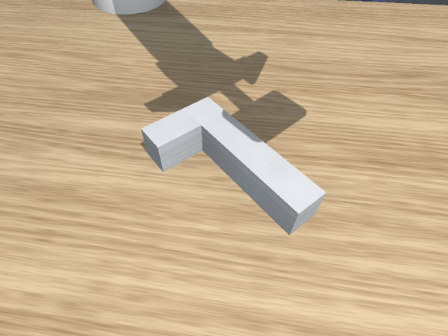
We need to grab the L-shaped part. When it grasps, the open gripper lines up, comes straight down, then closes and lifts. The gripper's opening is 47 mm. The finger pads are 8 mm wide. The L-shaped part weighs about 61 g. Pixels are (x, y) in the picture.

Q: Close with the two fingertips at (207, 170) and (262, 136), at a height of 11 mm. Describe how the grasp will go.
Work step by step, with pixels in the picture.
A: Way in: clear.
The fingers overlap it by 12 mm from their tips.
Width at the pads: 20 mm
Once gripped, the pads press on it head-on.
Weight: about 61 g
Center of mass: (226, 153), 6 mm horizontally from the middle of where it's gripped
The pads can hold that.
Answer: It's held firmly, and lifts cleanly.
